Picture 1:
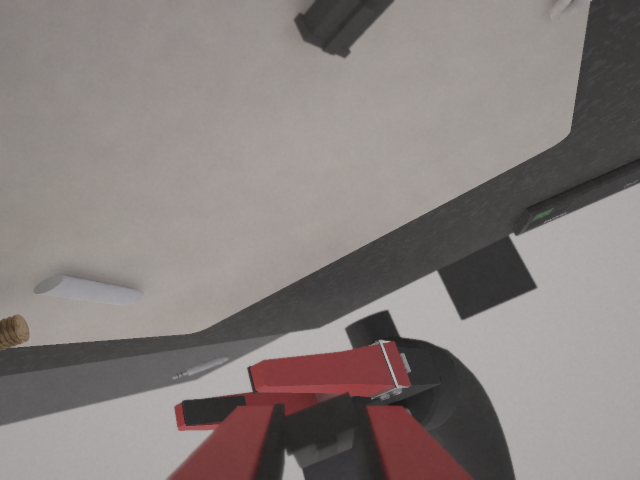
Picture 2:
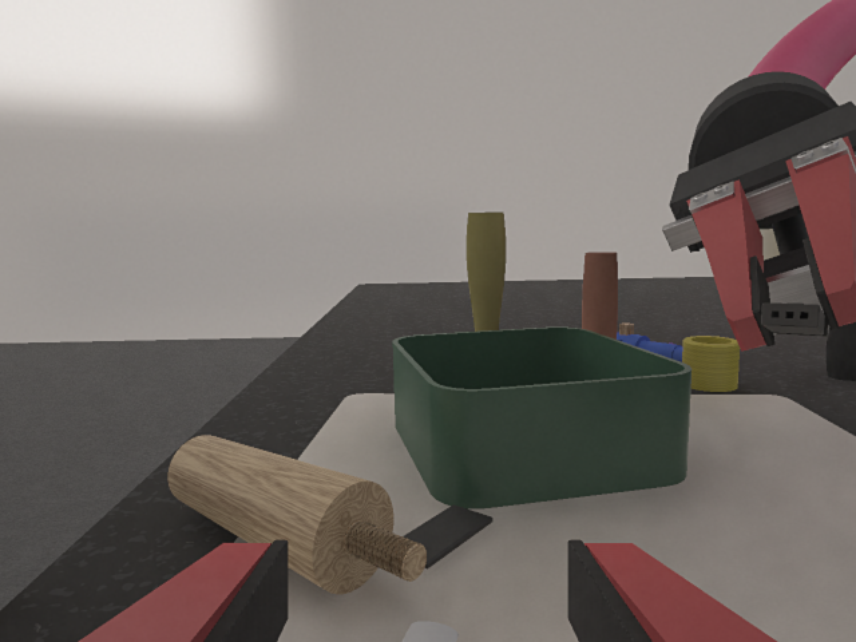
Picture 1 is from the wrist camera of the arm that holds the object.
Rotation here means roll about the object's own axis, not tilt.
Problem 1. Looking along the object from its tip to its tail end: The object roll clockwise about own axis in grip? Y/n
yes

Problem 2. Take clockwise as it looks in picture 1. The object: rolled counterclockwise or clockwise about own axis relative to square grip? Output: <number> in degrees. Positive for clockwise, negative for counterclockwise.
-20

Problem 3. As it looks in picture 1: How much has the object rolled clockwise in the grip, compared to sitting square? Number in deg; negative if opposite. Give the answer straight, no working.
-20

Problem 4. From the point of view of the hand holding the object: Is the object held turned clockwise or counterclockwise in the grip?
counterclockwise

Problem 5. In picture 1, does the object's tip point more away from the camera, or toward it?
away
